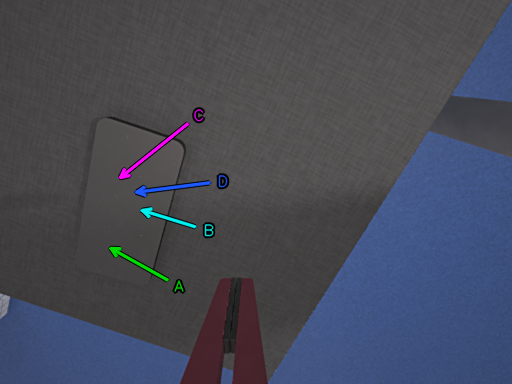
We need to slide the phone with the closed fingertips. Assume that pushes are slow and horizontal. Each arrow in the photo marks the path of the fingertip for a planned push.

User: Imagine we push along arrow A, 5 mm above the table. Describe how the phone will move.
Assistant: It slides, and turns clockwise by about 25° (seen from above).
